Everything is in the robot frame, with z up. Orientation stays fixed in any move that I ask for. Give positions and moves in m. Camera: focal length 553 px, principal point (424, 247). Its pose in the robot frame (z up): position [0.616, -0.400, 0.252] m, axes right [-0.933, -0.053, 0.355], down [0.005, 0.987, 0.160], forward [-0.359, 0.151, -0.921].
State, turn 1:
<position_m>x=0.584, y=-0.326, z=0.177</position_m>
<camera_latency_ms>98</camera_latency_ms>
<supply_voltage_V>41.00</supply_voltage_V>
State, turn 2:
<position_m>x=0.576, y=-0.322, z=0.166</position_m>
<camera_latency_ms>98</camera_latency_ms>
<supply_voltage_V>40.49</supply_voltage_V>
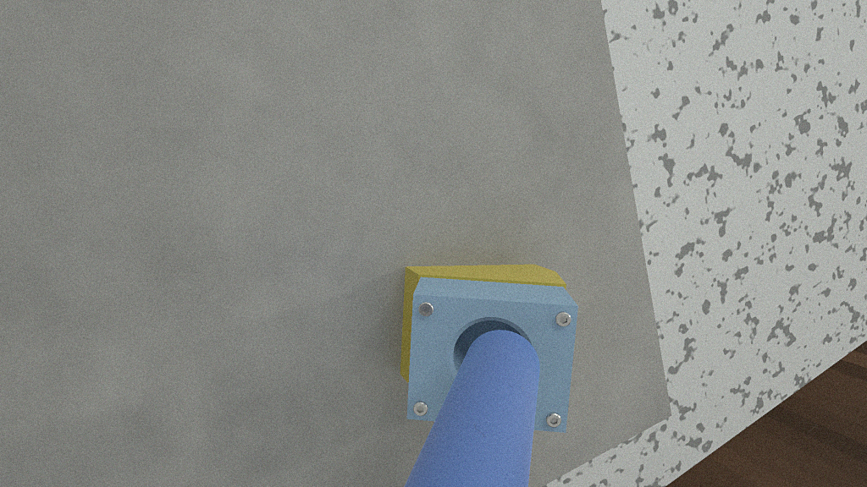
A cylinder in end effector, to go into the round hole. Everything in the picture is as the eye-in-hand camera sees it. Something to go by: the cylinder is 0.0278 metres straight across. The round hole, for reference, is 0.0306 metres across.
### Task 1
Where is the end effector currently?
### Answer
x=0.576, y=-0.322, z=0.166
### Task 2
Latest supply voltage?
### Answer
40.49 V
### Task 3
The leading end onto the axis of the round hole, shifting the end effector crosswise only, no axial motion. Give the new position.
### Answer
x=0.579, y=-0.319, z=0.164
